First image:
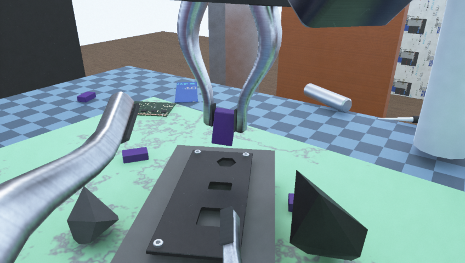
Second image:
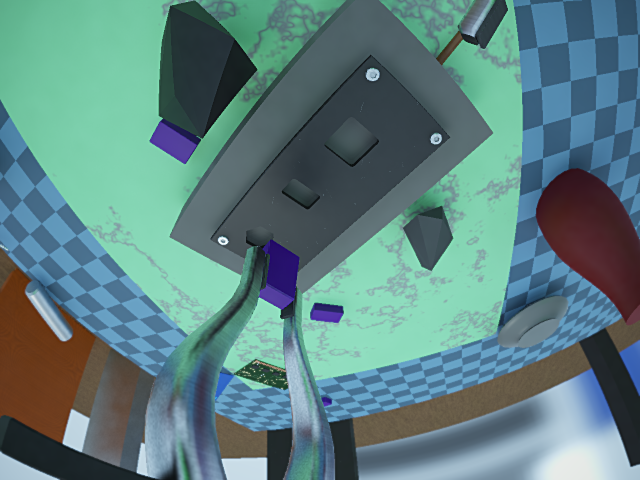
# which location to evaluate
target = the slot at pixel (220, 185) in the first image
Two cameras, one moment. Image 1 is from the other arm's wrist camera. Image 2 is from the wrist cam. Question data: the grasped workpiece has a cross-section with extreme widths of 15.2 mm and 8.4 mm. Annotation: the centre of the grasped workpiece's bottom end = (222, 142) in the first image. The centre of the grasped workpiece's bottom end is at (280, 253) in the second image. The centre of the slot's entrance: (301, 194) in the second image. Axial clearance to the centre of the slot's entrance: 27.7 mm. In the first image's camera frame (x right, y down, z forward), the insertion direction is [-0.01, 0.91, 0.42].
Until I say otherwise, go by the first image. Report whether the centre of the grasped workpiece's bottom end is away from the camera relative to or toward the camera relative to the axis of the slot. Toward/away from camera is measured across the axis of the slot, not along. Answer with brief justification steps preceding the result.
The first image: tip at (222, 142), slot at (220, 185)
The second image: tip at (280, 253), slot at (301, 194)
Let g be the gap along the axis, d the offset away from the first image's camera, and s the offset to the right in the first image
s ≈ 1.7 mm
In the first image it looks 31.3 mm out along the axis: 0.83 g + 0.56 d = 31.3
In the second image it looks -9.2 mm across the axis (right is positive): -0.52 d - 0.86 s = -9.2
Solving: g = 27.7 mm, d = 14.9 mm
=> away

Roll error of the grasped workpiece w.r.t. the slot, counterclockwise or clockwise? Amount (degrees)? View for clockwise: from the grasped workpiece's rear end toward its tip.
2° counterclockwise

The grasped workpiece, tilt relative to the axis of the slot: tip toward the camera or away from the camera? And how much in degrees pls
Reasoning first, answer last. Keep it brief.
If it were straight, the grasped workpiece would be seen about 63° from end-on
It's seen about 62° from end-on
Its rear end leans 63 - 62 = 1° toward the camera, so its tip points away from the camera
=> 1° away

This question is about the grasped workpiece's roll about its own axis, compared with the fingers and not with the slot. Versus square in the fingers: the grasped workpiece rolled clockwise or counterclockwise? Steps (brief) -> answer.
Across its tip, its midline runs from (212, 141) to (231, 144)
Square in the fingers, that would run from (213, 139) to (230, 145)
So it's rolled about 23° counterclockwise
=> counterclockwise

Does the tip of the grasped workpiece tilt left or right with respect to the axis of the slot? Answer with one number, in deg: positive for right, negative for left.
-7

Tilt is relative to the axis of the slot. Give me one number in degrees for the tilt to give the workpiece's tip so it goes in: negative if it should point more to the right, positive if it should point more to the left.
-7°

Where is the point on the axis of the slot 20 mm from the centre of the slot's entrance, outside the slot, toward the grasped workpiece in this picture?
(219, 162)

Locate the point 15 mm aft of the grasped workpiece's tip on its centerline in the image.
(224, 124)

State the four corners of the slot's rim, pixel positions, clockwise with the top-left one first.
(210, 181), (232, 182), (230, 190), (207, 189)

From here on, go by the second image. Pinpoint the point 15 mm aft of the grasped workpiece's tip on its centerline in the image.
(275, 277)

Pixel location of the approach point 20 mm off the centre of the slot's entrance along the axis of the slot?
(301, 220)

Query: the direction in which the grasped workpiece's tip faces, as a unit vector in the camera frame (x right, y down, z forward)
[0.03, -0.59, 0.81]

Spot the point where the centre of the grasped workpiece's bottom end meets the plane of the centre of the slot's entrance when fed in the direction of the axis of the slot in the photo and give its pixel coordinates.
(282, 215)

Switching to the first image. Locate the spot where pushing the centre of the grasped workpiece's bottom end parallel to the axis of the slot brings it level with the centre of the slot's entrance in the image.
(222, 174)

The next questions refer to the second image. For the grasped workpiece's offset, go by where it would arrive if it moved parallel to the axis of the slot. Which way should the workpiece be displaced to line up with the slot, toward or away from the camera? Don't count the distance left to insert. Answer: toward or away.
toward

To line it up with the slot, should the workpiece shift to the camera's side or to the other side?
the camera's side
